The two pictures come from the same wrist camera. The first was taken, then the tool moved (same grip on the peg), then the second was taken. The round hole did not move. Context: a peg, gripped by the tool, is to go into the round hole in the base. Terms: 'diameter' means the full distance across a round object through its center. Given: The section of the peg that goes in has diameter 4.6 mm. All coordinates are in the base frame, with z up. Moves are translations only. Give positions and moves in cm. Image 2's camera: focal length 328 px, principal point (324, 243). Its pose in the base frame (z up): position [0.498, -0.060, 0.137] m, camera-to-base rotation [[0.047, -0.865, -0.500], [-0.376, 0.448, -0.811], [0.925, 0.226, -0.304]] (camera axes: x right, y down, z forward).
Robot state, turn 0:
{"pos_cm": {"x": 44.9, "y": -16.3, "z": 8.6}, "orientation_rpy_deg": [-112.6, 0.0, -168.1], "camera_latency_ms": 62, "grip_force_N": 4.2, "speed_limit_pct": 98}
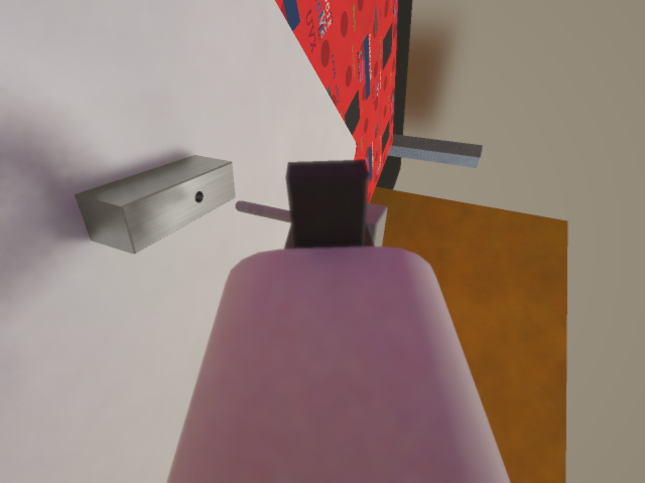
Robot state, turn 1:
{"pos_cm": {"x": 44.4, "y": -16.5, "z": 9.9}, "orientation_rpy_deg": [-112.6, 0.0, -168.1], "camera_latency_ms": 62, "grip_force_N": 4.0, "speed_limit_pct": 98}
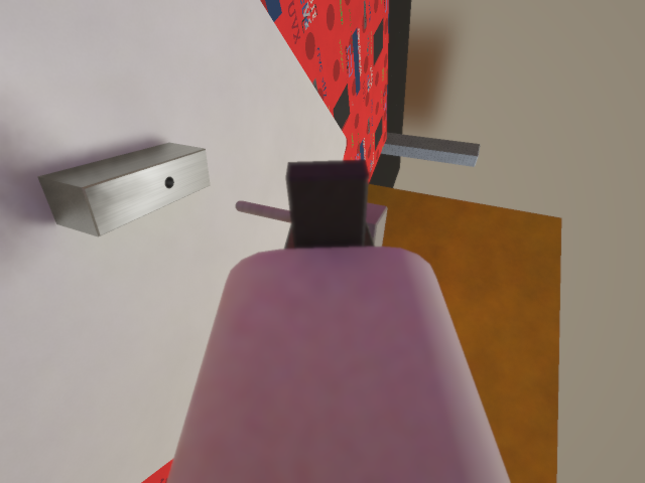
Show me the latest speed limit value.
98%
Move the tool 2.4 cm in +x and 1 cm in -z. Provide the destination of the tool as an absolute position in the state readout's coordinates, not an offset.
{"x": 46.8, "y": -16.5, "z": 8.9}
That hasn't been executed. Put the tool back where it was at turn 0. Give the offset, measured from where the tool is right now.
{"x": 0.5, "y": 0.2, "z": -1.3}
